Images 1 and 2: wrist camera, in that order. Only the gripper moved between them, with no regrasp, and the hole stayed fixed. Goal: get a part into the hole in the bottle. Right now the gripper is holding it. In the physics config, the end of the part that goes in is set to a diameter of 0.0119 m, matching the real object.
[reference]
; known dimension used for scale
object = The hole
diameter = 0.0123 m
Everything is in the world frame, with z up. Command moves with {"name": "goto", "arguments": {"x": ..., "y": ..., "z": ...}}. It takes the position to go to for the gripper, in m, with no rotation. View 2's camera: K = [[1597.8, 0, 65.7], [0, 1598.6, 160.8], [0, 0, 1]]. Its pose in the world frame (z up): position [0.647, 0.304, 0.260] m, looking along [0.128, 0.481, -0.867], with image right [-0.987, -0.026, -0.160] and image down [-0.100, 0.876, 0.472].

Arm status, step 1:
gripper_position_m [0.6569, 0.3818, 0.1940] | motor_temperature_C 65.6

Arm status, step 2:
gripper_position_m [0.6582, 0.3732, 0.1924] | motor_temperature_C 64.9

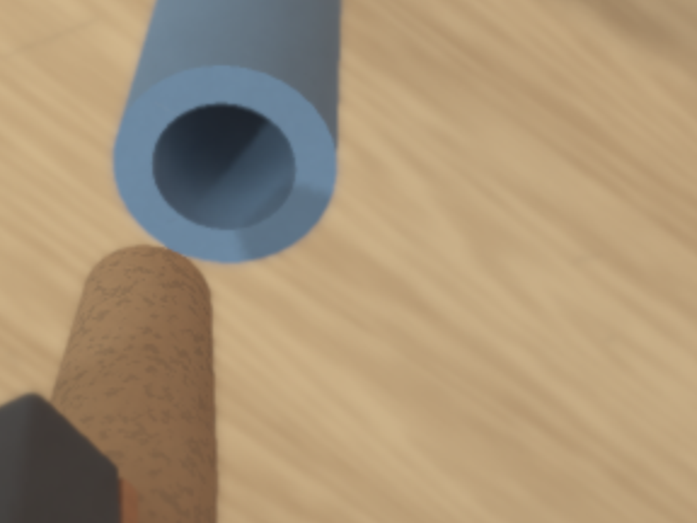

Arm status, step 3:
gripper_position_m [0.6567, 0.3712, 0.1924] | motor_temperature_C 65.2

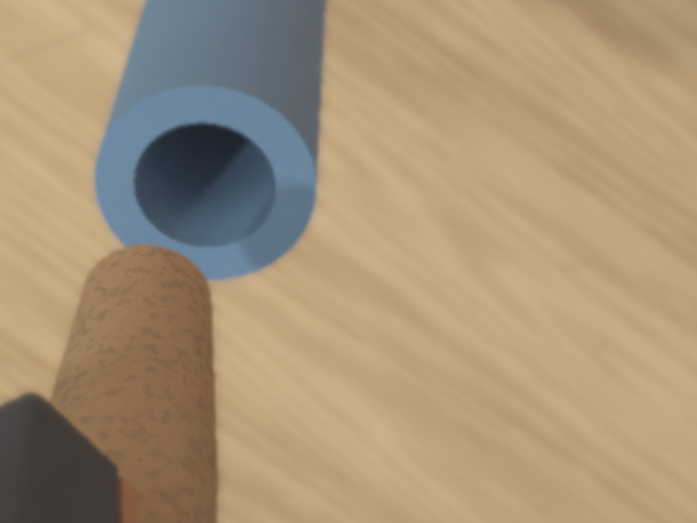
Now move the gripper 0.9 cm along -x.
{"name": "goto", "arguments": {"x": 0.6477, "y": 0.3712, "z": 0.1924}}
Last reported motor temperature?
65.2 C
